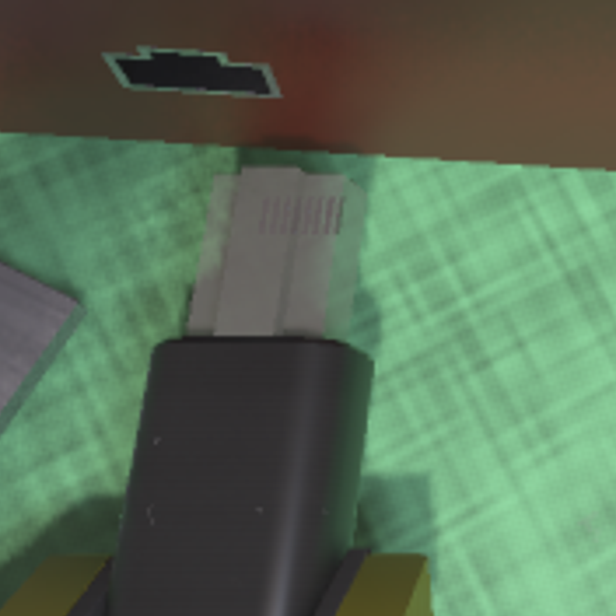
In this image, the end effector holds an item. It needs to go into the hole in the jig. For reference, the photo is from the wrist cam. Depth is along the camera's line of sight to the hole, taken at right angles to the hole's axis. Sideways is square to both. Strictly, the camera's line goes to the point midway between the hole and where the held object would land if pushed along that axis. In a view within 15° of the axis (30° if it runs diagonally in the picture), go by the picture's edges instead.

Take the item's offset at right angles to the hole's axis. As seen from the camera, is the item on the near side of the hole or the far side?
far
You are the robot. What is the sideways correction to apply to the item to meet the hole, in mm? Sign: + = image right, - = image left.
-9.6 mm
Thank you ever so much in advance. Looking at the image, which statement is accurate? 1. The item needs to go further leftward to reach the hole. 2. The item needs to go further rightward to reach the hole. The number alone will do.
1
